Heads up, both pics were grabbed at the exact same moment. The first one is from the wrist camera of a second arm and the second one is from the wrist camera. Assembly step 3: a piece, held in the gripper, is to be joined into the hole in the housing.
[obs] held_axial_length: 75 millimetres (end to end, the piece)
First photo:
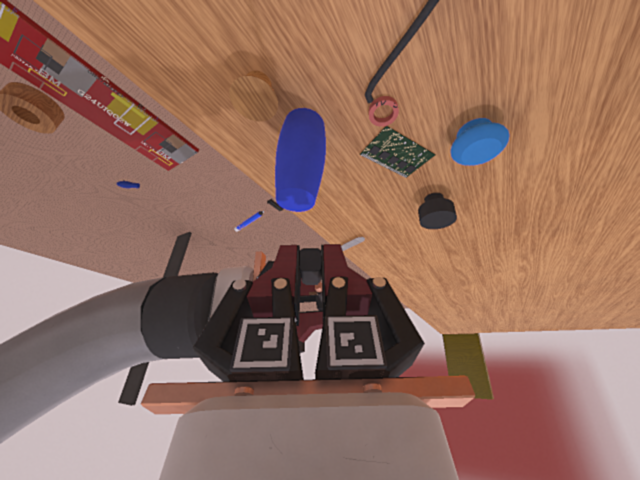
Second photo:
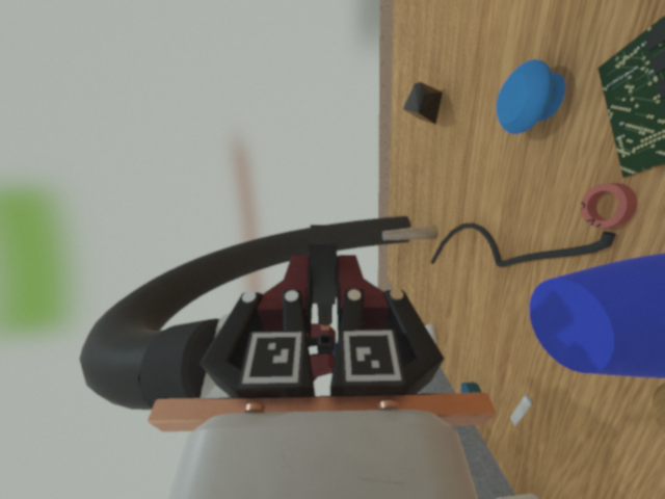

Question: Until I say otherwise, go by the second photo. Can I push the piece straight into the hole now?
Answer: No. Tilt the piece's tail end 6° toward the viewer, pivoting on its tip. Roll it 2° anticlockwise, as seen from its tail end. Shift the piece 3.1 mm toward the viewer. Then push it straight in.
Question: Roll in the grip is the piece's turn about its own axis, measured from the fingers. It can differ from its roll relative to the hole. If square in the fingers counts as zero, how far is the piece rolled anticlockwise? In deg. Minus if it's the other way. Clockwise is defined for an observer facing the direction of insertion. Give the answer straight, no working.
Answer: -2
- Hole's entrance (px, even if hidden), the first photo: [311, 277]
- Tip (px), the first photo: [317, 284]
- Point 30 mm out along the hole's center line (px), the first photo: [312, 293]
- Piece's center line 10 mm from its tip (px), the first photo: [319, 289]
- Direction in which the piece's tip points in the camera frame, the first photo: [-0.11, -0.45, -0.89]
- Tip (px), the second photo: [325, 327]
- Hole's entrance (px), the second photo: [325, 339]
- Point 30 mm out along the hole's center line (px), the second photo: [324, 320]
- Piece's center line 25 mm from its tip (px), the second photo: [324, 304]
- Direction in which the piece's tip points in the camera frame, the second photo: [-0.01, 0.68, 0.73]
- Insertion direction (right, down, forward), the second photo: [0.00, 0.59, 0.81]
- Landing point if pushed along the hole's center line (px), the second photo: [325, 334]
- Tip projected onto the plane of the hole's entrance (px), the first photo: [317, 277]
